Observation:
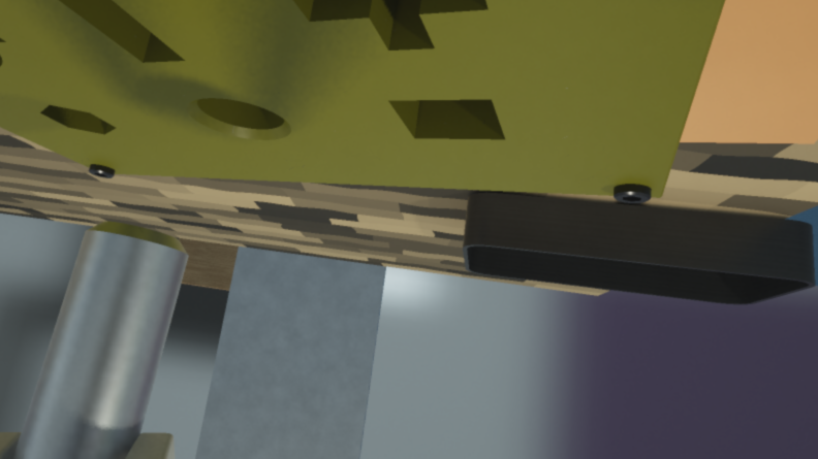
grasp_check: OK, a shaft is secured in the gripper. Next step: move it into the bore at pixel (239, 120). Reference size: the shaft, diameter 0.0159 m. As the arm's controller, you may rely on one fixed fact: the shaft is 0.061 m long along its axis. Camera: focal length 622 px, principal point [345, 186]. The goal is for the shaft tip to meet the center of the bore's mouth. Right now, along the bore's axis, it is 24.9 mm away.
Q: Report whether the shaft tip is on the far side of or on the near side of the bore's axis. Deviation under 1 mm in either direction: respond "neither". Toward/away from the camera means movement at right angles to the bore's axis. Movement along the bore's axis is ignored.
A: Near side

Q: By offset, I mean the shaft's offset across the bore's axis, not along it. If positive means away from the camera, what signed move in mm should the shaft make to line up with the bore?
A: +8 mm

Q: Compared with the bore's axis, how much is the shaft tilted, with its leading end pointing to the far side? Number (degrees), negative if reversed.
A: -1

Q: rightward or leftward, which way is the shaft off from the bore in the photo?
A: leftward

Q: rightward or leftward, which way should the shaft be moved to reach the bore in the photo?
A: rightward

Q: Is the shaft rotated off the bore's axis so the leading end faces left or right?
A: Right
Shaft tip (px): [141, 232]
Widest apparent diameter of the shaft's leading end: 79 px
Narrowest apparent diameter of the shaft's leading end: 9 px
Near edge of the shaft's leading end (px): [140, 226]
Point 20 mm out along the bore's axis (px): [216, 225]
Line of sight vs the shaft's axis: 83°
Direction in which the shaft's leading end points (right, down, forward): [0.20, -0.95, 0.26]
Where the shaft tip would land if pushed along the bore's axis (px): [177, 88]
